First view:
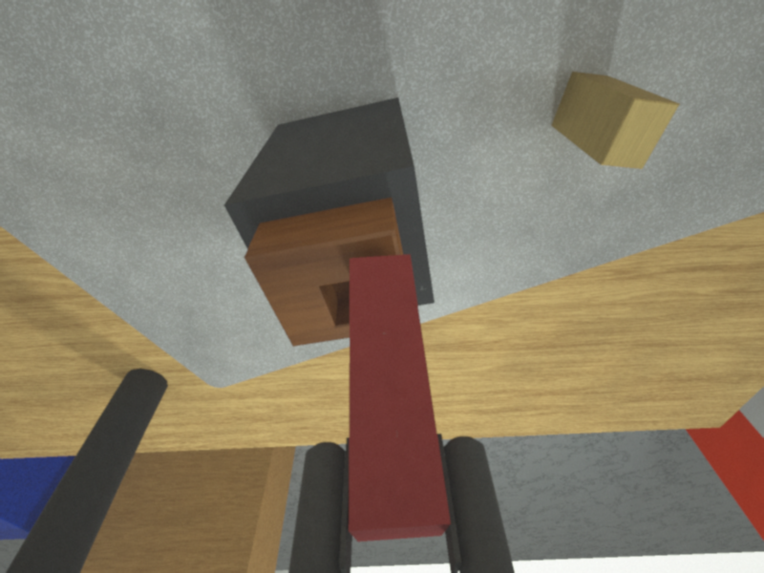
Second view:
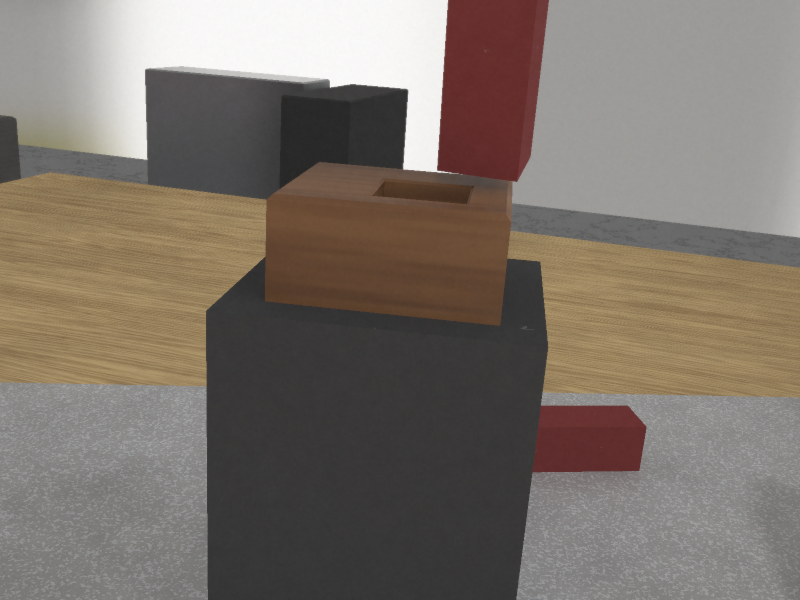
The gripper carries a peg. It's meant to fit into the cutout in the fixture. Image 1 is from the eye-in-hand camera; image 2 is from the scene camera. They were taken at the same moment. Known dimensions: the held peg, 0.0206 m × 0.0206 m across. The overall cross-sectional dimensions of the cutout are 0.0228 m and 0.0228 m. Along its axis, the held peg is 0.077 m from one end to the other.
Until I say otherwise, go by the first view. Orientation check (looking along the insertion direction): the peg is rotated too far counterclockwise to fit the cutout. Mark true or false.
False
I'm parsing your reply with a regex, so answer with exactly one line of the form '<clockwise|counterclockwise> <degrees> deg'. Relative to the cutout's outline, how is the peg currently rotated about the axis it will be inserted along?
clockwise 9 deg
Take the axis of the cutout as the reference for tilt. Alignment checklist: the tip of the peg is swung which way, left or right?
left
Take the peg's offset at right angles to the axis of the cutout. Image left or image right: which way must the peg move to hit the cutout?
Image left
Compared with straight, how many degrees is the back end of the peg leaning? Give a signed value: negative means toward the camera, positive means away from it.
+10°
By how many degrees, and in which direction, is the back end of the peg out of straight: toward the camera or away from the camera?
10°, away from the camera
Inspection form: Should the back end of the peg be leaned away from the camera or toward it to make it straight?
The back end should be leaned 10° toward the camera.
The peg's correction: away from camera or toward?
Away from the camera.
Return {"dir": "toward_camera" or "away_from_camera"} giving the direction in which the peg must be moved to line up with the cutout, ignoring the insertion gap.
{"dir": "away_from_camera"}
